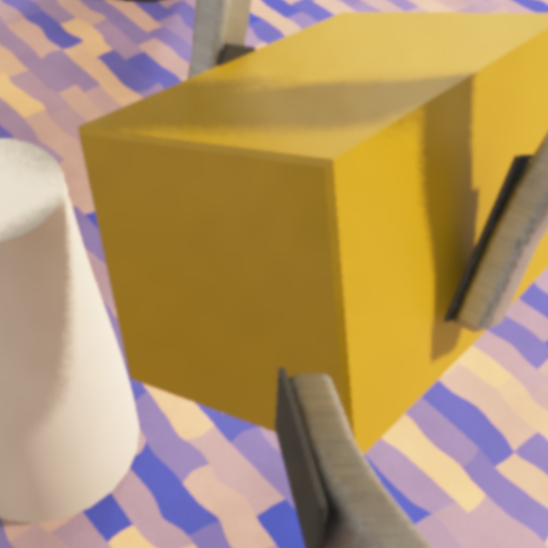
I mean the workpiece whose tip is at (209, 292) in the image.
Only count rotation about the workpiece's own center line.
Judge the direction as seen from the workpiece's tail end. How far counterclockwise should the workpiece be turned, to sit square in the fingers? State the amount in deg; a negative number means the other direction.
16
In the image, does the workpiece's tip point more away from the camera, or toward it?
toward
